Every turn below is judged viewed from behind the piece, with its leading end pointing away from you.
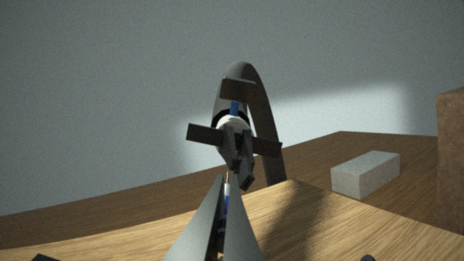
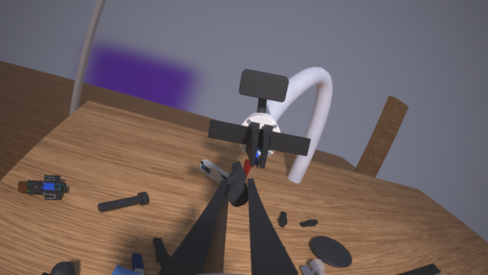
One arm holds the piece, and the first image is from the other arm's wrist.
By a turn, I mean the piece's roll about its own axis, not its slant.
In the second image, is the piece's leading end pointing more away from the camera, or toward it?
away
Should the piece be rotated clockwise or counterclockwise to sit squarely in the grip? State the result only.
clockwise
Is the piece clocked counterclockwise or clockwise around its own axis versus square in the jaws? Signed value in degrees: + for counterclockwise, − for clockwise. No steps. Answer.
22
